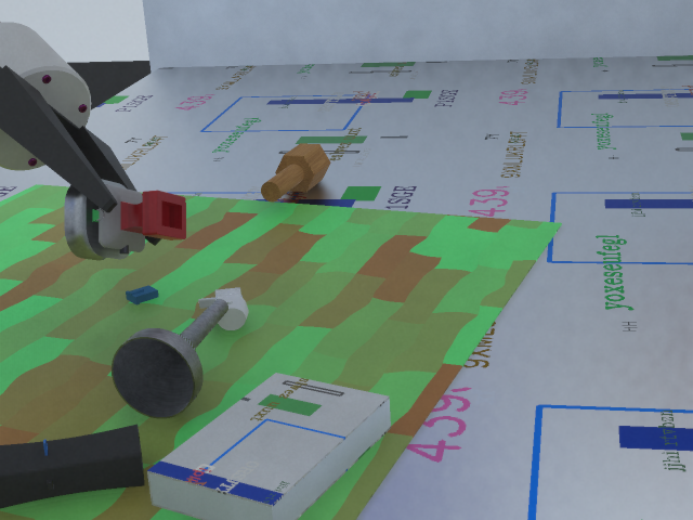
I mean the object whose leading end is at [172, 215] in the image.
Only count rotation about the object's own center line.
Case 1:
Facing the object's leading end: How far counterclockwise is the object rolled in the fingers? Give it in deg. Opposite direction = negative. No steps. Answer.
+16
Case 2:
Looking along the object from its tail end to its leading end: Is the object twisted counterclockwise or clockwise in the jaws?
Clockwise
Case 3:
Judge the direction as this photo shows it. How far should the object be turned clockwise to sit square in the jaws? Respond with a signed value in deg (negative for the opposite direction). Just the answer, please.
+16
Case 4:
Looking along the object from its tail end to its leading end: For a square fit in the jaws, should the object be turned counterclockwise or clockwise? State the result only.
Counterclockwise
